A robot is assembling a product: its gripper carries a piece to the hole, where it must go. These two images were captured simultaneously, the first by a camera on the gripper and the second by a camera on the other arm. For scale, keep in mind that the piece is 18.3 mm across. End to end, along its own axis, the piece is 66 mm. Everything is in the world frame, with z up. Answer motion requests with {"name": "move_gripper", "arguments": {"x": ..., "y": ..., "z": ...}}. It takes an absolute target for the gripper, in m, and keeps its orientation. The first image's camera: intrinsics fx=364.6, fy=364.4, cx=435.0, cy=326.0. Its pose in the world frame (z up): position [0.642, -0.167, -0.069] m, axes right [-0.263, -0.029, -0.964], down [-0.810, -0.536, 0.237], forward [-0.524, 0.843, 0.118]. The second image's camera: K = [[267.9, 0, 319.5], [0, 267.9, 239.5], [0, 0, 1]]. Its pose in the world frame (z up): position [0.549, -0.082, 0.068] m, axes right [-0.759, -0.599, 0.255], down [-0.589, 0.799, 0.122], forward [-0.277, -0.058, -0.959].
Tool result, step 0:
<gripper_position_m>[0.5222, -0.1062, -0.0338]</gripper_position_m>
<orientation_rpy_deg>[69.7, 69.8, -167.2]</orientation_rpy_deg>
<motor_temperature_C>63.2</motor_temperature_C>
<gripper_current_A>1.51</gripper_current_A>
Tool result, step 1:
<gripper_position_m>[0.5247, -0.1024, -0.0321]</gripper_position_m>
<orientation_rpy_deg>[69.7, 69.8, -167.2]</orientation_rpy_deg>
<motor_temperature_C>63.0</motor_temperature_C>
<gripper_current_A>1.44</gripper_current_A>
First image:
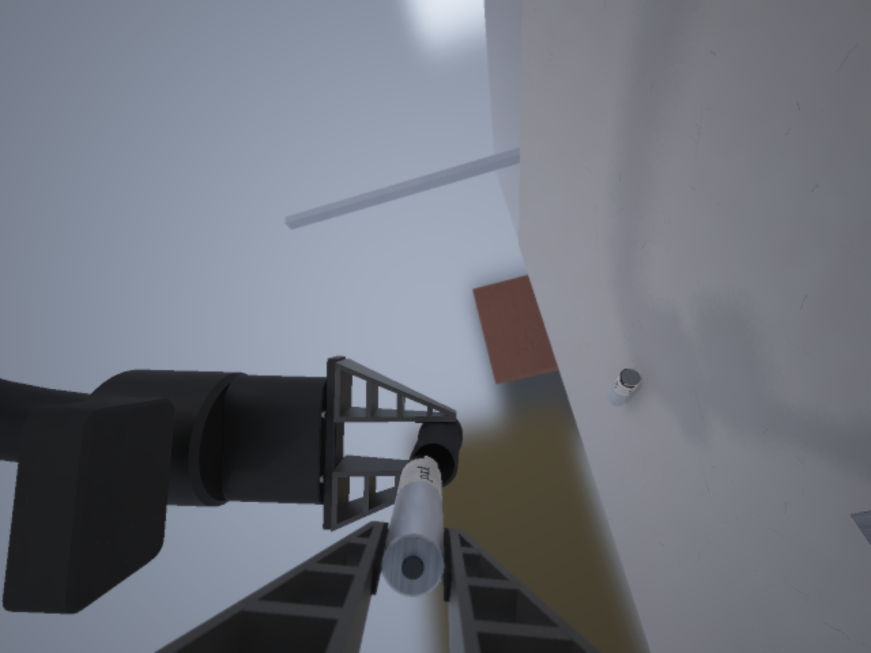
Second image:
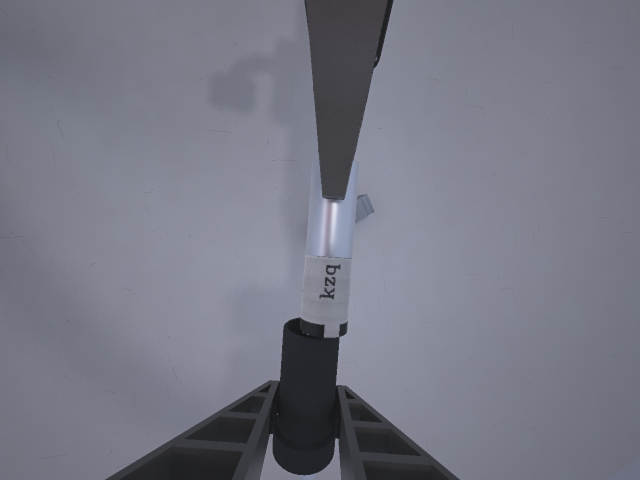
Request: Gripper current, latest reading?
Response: 1.44 A
